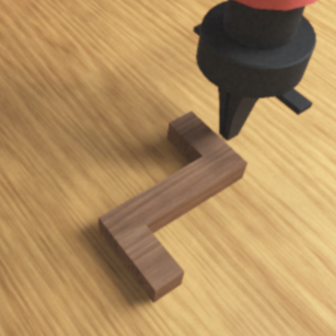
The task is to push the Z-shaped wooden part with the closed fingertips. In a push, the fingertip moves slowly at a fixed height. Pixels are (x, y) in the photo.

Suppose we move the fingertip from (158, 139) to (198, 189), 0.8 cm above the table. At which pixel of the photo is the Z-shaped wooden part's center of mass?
(174, 196)

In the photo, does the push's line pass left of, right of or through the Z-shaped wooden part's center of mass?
Right of it

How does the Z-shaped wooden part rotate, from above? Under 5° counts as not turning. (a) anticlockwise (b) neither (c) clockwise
c
